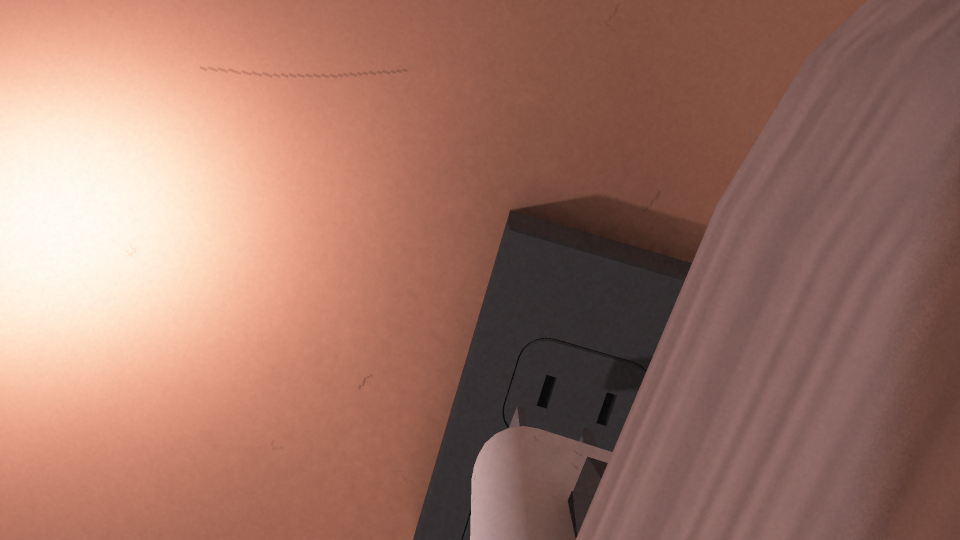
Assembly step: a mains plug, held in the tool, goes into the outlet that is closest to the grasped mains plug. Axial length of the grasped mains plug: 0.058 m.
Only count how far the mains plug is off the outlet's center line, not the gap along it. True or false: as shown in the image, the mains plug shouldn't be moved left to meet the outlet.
True

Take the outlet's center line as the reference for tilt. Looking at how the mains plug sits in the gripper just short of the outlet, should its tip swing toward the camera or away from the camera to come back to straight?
Its tip should swing 2° away from the camera.

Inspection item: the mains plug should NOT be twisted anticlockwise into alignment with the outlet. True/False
False

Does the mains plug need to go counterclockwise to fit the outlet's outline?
Yes

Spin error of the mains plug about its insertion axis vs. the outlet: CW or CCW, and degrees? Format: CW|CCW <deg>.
CW 3

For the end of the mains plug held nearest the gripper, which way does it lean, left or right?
right

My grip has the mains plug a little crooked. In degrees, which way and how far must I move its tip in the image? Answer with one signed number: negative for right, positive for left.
-3°

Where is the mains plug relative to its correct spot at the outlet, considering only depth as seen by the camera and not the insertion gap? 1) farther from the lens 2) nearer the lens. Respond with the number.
2

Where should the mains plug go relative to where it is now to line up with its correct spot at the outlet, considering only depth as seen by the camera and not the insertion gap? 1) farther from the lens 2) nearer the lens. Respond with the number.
1

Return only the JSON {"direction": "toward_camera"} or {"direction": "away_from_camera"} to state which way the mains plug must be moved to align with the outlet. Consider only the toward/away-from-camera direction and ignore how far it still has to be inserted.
{"direction": "away_from_camera"}
